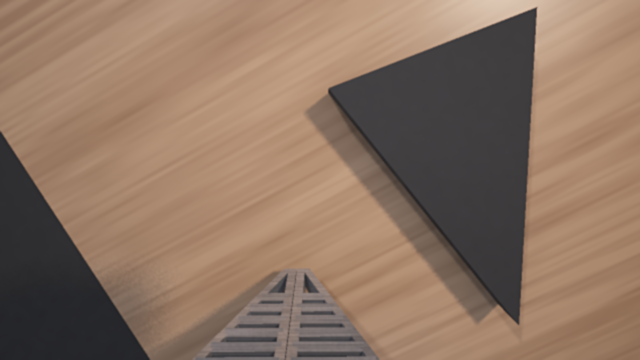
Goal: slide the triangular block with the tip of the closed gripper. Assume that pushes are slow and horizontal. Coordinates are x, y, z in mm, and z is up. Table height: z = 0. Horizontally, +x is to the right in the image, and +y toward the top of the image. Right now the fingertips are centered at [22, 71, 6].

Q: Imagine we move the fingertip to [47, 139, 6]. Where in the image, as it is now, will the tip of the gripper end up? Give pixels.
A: [381, 50]

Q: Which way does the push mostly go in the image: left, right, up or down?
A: up

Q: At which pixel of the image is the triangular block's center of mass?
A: [453, 146]

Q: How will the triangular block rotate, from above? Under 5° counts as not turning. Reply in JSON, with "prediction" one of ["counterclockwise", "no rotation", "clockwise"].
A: {"prediction": "clockwise"}
